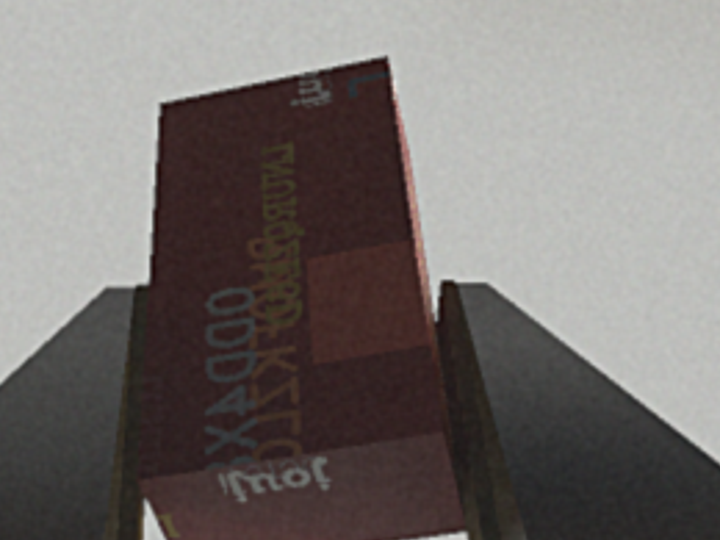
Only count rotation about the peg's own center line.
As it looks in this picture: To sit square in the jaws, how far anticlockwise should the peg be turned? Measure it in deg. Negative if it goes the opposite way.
-13
